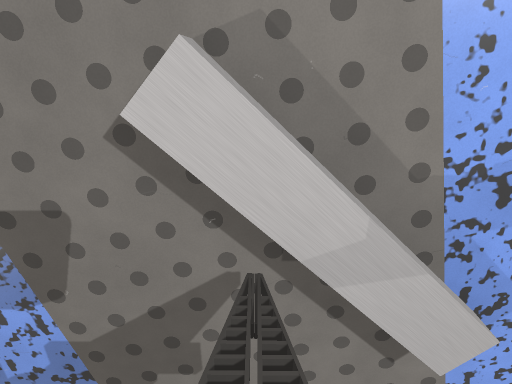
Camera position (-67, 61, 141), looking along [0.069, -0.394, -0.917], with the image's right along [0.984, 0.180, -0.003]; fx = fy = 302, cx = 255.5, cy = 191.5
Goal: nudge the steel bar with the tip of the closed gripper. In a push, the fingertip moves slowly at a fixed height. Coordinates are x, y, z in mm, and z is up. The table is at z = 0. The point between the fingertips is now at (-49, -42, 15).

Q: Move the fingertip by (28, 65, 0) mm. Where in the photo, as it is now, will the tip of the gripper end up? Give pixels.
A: (343, 174)

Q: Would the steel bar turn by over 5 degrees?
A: Yes.
